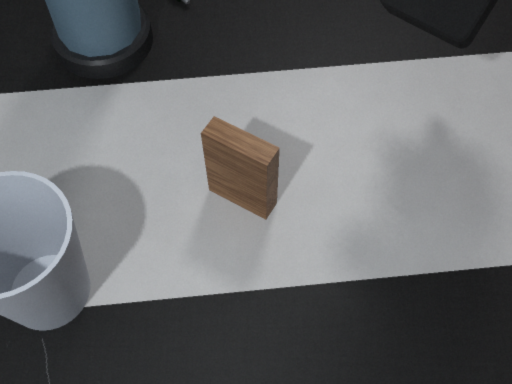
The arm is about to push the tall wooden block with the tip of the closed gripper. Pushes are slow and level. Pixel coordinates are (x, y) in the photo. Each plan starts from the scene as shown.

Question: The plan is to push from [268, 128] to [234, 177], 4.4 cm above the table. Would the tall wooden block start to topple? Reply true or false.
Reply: true

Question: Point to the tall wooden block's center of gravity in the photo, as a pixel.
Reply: [241, 170]

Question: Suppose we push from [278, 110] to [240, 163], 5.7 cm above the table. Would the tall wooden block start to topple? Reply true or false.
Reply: true

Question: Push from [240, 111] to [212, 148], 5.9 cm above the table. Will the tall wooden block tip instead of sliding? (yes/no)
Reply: yes

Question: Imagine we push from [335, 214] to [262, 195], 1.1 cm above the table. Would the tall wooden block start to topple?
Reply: No.
